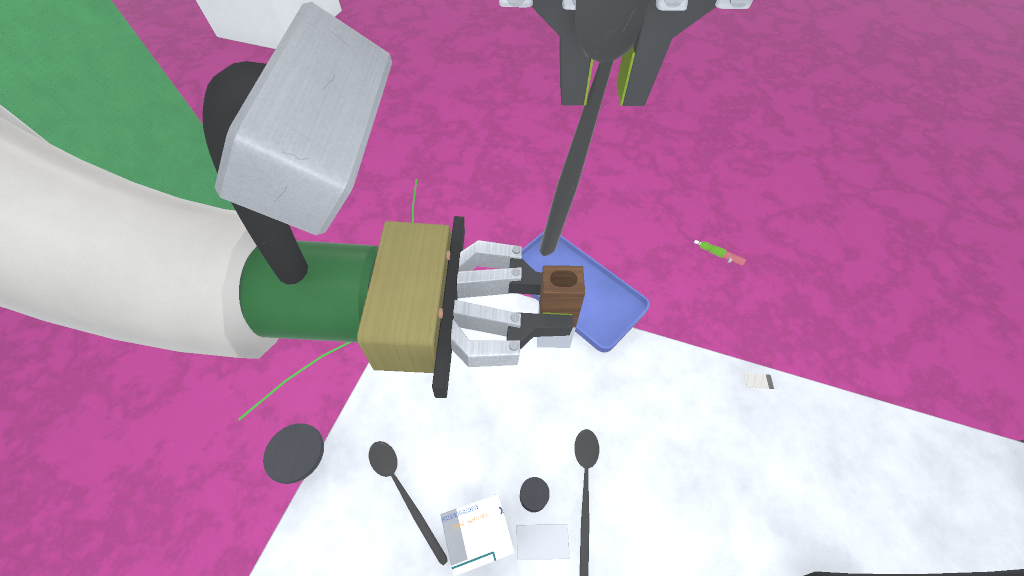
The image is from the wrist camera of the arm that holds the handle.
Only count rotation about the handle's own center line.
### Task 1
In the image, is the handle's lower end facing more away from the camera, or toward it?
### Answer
Away
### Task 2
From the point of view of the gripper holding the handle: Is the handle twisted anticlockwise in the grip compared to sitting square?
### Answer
Yes
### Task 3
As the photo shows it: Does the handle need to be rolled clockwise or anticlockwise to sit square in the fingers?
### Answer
Clockwise
